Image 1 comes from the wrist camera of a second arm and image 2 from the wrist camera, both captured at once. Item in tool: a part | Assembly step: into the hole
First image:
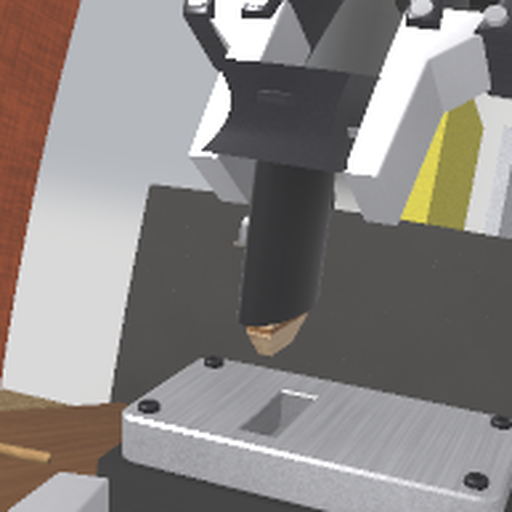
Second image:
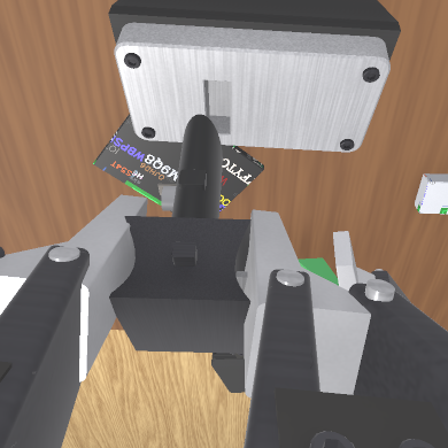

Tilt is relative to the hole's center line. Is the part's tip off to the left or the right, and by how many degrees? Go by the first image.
The left, 2°

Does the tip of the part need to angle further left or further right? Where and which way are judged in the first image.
Further right

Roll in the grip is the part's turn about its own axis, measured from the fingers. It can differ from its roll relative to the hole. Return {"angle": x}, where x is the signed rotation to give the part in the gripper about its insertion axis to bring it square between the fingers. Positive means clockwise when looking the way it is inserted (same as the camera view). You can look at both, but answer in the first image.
{"angle": 4}

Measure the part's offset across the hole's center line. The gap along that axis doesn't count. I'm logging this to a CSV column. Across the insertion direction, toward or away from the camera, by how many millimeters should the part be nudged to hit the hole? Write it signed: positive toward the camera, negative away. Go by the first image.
3

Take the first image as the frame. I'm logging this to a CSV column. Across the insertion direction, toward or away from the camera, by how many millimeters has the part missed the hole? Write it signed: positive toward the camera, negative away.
-3

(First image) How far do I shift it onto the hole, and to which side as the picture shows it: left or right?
2 mm to the right

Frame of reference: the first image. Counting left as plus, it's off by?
2 mm

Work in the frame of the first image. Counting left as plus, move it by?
-2 mm
